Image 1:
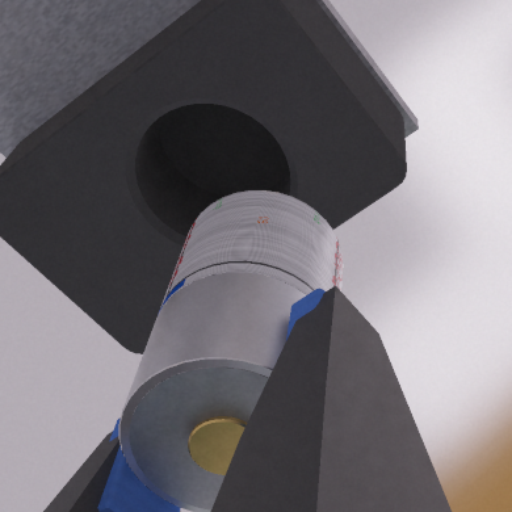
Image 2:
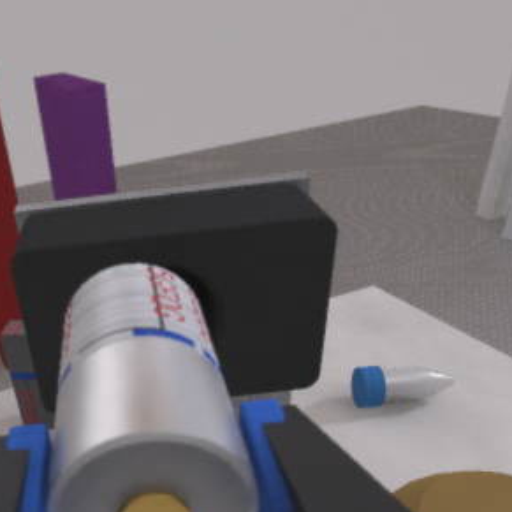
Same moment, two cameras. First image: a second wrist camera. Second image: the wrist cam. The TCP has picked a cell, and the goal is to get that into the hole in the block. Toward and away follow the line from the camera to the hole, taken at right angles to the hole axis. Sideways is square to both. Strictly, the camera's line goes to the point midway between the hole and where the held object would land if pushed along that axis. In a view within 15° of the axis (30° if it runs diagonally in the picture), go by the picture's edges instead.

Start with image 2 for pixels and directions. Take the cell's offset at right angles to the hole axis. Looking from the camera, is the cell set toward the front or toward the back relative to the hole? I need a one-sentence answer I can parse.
It is set toward the front.
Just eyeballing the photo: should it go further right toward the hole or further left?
It should go further right.
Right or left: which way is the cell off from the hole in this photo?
It's off to the left.
